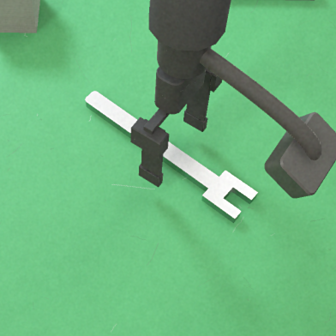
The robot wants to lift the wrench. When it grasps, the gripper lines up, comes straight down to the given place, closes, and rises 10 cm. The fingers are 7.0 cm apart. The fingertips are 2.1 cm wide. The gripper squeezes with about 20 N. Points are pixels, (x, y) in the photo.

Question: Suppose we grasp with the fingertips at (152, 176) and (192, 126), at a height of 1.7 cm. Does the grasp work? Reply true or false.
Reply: false
